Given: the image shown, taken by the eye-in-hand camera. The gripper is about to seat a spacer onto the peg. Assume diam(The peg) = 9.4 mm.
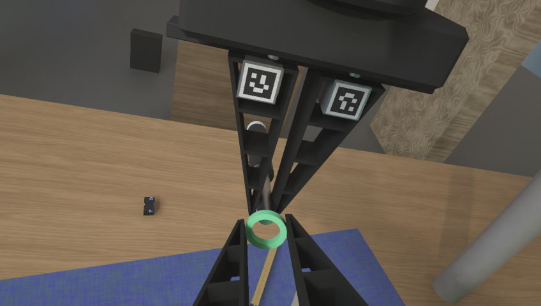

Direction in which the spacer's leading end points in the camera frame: [0.05, -0.37, 0.93]
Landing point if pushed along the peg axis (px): (265,222)
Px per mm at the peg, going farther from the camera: 1.5
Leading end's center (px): (266,227)
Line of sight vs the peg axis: 36°
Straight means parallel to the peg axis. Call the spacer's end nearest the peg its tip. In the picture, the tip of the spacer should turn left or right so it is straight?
left
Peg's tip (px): (266,217)
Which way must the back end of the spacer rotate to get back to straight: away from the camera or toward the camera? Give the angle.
Away from the camera, 4°
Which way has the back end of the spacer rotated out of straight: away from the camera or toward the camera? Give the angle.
Toward the camera, 4°
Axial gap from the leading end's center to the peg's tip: 4 mm
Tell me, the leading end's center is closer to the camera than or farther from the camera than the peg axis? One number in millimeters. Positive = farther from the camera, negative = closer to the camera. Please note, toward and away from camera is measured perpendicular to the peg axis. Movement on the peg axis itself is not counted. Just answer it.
3
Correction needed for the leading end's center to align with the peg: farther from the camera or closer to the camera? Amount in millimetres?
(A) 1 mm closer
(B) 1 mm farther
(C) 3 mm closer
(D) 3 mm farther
C
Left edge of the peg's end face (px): (257,218)
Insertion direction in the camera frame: [-0.08, -0.42, 0.90]
